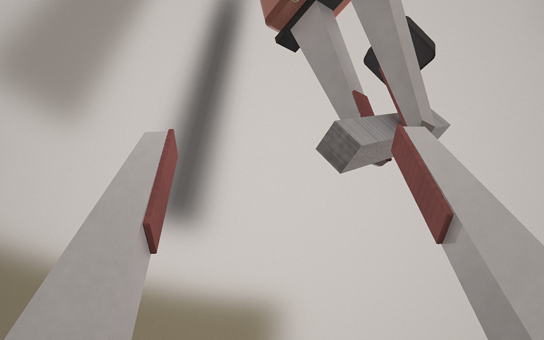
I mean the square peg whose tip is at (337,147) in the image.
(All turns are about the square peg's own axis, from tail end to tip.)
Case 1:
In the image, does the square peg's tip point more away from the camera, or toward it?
Toward
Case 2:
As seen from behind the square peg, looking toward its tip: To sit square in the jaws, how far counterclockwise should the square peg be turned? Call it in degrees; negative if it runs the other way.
15.0
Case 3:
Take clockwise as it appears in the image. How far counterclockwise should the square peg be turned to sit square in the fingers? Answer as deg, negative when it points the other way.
-15.0
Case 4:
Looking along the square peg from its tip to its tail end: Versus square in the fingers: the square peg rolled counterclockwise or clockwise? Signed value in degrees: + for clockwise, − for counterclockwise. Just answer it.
-15.0
